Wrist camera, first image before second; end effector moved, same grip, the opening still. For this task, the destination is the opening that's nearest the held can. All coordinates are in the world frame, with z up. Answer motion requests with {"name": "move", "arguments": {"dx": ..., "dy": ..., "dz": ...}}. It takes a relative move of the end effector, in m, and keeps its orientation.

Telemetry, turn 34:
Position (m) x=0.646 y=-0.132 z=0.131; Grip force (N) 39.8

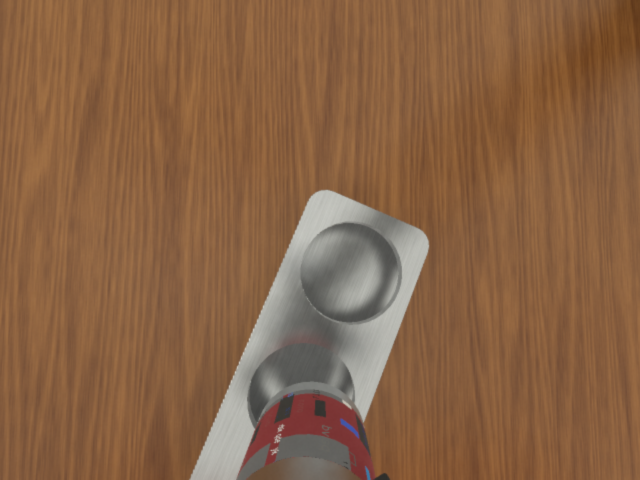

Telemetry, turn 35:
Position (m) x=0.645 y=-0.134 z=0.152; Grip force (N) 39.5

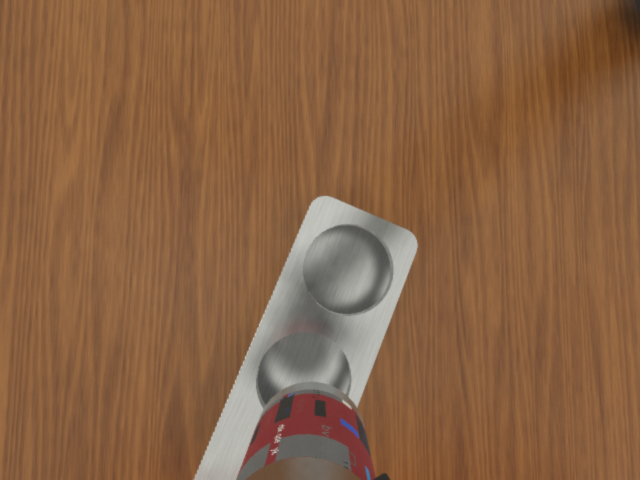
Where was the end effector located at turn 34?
x=0.646 y=-0.132 z=0.131
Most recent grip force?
39.5 N
